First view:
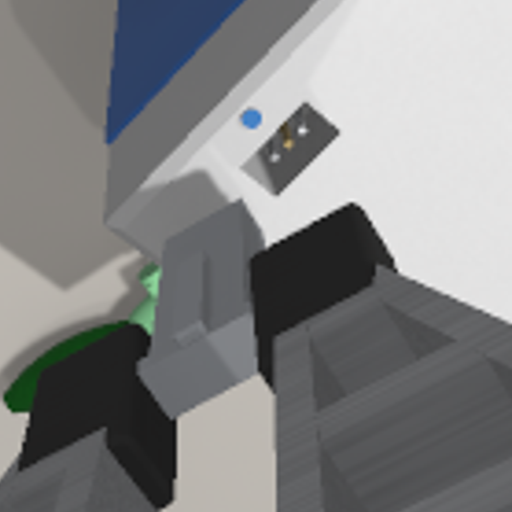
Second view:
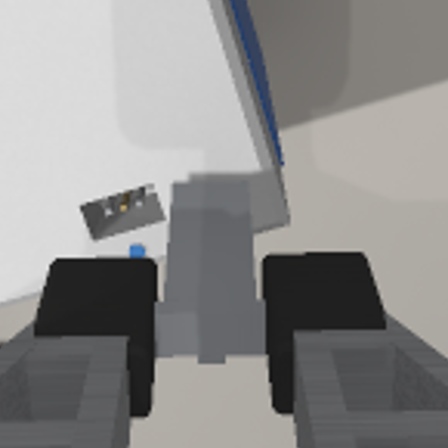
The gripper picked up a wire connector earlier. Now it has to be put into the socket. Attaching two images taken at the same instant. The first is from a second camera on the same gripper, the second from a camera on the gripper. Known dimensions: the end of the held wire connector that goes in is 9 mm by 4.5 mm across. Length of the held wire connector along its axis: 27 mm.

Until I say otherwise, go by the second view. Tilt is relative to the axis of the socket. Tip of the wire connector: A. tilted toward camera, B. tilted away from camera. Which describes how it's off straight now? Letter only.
A

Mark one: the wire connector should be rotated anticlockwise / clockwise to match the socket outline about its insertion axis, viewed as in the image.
anticlockwise

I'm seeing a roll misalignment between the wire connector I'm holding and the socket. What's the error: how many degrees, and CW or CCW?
17° CW

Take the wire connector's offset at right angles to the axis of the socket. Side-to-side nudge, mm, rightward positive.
-10 mm

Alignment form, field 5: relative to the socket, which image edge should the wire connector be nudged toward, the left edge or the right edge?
Left edge

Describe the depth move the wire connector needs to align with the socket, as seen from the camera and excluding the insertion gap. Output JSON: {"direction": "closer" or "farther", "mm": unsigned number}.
{"direction": "farther", "mm": 4}
